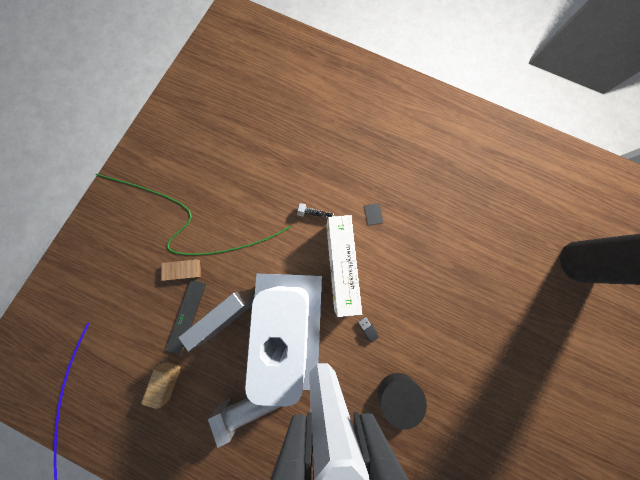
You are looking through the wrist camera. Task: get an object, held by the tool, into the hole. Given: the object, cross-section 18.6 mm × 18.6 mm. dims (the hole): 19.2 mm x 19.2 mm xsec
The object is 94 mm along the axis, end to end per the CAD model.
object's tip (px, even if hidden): x=322, y=376
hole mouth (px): x=273, y=351
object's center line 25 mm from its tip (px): x=325, y=393
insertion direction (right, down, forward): [-0.02, 0.15, 0.99]
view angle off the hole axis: 20 deg
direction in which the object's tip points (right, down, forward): [-0.06, 0.18, 0.98]
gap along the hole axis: 5.7 mm
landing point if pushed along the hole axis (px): x=322, y=373

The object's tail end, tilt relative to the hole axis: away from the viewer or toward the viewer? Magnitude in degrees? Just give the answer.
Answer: 2 deg toward

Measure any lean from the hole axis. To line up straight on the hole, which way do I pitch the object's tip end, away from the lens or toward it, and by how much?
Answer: Toward the lens, 2°

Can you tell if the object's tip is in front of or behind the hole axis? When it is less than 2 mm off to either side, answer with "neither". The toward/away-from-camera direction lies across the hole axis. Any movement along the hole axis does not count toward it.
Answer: behind

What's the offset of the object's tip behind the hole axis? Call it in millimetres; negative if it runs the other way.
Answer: 7.7

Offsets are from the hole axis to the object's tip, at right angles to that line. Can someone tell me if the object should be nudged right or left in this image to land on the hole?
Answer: It should be nudged left.

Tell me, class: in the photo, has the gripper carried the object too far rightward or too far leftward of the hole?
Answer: It has carried it too far rightward.
